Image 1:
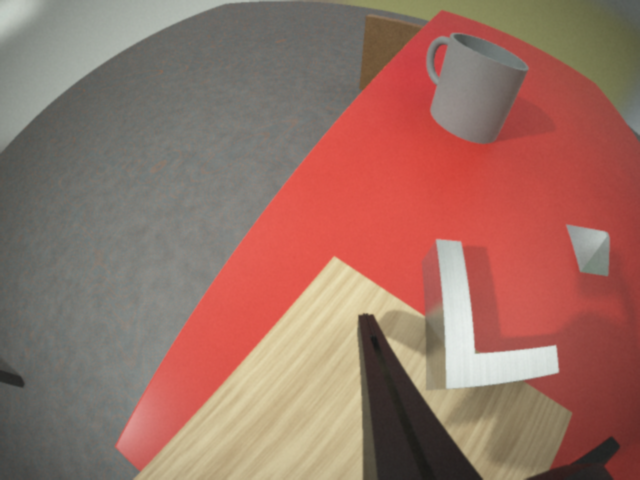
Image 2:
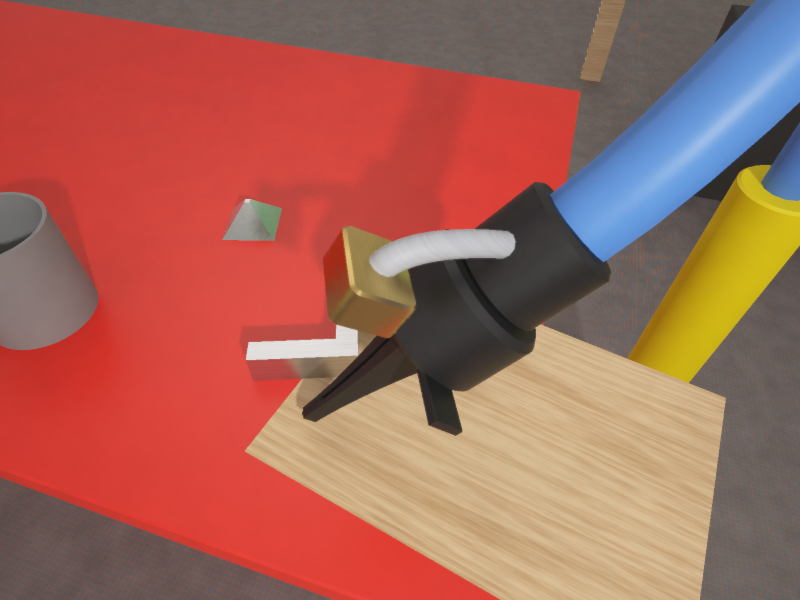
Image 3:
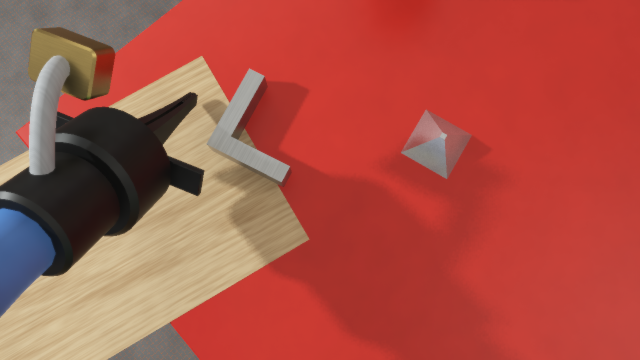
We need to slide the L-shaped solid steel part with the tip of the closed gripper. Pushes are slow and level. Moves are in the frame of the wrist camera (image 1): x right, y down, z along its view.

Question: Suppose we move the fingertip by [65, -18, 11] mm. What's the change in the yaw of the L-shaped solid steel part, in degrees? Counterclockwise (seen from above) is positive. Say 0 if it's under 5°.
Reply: -19
